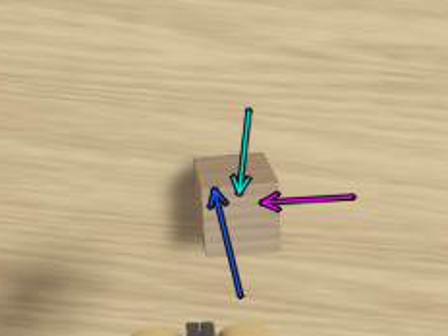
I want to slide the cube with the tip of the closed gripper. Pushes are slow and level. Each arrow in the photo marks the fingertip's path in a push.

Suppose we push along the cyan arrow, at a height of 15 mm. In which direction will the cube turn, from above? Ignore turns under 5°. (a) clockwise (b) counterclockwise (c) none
c
